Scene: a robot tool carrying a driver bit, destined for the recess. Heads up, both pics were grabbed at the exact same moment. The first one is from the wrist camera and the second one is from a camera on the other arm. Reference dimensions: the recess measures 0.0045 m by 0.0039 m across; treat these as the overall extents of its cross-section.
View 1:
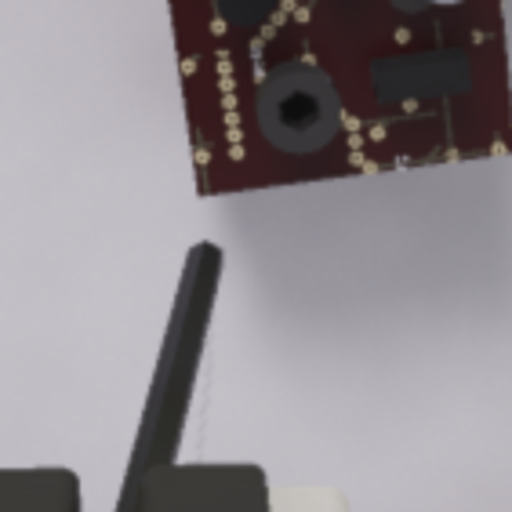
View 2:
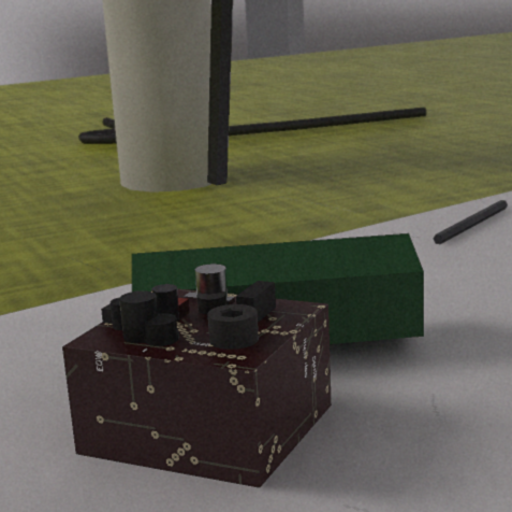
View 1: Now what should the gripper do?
Tilt the driver bit's rear end 11 deg right and 11 deg toward the camera, pivoting on its tip. Twist it 7 deg counterclockwise, as seen from its rear end. Move the driver bit 11.1 mm right and 4.5 mm toward the camera. Then push it straight in.
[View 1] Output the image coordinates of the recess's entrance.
(299, 113)
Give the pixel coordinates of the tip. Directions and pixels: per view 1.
(206, 255)
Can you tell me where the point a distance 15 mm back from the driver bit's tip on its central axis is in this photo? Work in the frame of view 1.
(180, 353)
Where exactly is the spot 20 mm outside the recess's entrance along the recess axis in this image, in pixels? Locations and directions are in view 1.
(314, 168)
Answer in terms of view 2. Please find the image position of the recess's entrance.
(232, 312)
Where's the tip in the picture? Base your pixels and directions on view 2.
(217, 181)
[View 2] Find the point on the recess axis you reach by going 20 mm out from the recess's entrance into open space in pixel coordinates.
(225, 205)
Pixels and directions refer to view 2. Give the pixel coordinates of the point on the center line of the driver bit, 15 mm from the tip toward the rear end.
(219, 93)
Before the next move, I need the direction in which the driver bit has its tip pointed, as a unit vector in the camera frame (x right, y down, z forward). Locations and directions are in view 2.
[-0.05, 0.83, 0.56]
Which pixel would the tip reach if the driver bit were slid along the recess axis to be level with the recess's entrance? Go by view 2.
(227, 336)
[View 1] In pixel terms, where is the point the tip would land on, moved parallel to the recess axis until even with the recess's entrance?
(203, 167)
